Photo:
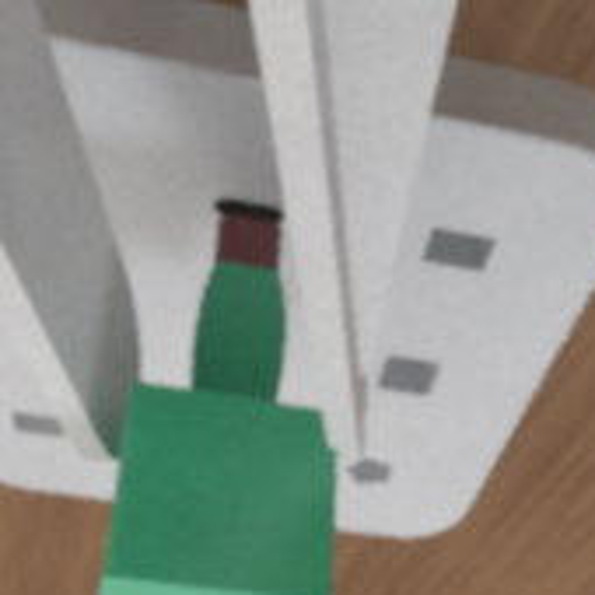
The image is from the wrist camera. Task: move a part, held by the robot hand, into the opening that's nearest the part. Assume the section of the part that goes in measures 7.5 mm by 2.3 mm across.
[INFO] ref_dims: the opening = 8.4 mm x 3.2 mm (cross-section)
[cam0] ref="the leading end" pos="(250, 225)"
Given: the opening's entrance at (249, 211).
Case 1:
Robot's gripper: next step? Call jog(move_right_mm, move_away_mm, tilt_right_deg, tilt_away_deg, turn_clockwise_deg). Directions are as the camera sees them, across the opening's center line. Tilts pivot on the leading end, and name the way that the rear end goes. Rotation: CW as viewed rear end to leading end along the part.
jog(-0.2, -0.2, 0, 0, 0)

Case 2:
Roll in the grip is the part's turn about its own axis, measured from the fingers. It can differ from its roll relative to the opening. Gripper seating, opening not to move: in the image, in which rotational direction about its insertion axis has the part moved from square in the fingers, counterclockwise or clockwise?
Clockwise

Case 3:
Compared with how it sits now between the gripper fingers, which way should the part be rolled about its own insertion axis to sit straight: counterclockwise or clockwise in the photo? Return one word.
counterclockwise
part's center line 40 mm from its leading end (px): (221, 522)
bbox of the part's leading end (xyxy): [218, 213, 282, 236]
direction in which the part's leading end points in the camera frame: [0.01, -0.89, 0.46]
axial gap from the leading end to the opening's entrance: 2 mm
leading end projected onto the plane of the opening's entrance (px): (251, 213)
